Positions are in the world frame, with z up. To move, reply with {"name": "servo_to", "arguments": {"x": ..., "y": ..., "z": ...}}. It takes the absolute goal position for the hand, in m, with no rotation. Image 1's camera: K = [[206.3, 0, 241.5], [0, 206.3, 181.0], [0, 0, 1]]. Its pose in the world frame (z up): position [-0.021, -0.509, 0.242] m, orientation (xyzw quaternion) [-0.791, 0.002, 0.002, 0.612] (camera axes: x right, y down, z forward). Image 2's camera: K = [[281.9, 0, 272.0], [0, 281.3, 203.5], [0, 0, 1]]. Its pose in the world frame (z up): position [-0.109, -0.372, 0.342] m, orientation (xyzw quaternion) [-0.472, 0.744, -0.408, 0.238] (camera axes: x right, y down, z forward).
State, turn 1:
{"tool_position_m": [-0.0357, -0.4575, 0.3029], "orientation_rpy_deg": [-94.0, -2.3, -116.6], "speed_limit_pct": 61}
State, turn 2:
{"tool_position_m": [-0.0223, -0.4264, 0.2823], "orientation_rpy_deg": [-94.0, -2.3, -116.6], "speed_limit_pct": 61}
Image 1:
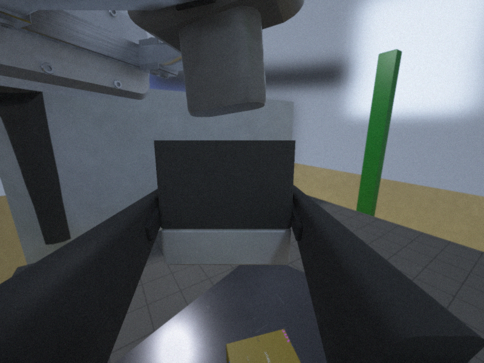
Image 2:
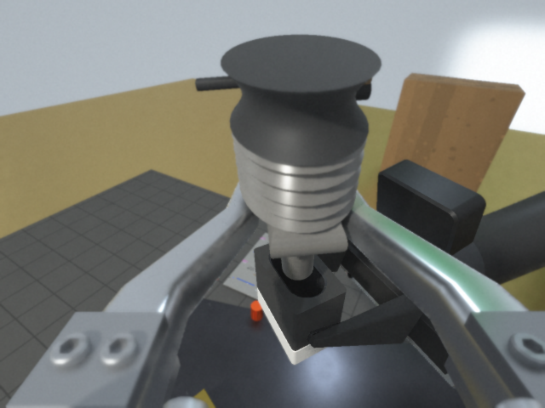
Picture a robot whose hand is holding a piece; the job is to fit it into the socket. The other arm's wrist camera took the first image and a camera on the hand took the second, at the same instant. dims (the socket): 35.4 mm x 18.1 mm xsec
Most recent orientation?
[-94.0, -2.3, -116.6]

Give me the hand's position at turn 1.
[-0.0357, -0.4575, 0.3029]

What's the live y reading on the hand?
-0.4264 m

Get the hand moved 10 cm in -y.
{"name": "servo_to", "arguments": {"x": -0.0223, "y": -0.5264, "z": 0.2823}}
